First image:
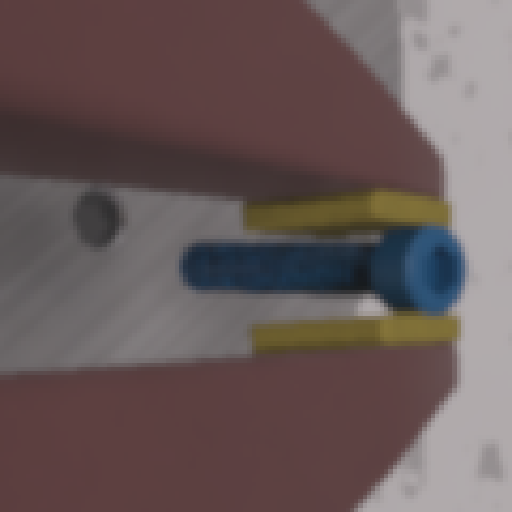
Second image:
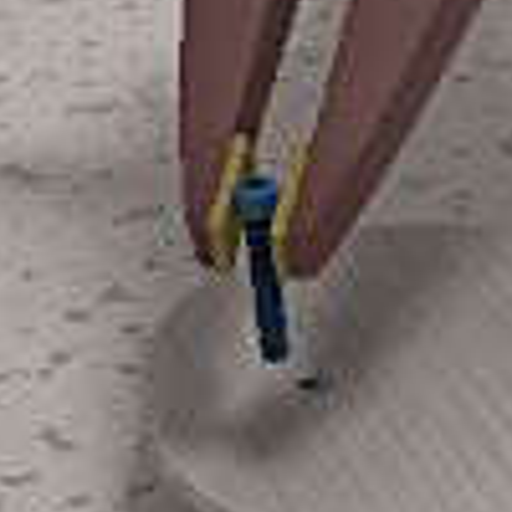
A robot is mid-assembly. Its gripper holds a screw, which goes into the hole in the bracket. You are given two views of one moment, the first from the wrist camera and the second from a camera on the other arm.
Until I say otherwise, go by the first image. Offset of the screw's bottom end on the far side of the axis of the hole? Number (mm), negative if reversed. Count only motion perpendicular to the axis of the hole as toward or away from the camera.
4
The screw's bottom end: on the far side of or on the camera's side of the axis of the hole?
Far side
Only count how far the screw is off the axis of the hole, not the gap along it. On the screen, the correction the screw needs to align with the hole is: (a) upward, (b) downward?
(a) upward
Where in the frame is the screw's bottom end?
(198, 266)
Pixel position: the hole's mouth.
(100, 218)
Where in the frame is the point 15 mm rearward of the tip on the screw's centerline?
(333, 268)
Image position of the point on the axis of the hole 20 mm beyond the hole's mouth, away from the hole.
(274, 191)
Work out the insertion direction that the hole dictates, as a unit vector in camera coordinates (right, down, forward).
[-0.75, 0.07, 0.66]
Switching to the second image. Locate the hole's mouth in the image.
(314, 382)
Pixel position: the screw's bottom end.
(275, 355)
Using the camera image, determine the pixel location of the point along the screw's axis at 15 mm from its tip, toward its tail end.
(263, 256)
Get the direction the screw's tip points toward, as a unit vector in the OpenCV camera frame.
[0.08, 0.86, 0.50]
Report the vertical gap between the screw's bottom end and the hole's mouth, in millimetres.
6
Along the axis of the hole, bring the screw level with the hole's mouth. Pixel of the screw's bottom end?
(275, 394)
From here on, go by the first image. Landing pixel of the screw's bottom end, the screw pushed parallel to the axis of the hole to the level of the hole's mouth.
(146, 273)
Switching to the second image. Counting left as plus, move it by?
-5 mm
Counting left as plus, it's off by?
5 mm
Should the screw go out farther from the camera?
Yes
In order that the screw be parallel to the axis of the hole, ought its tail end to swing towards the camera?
Yes
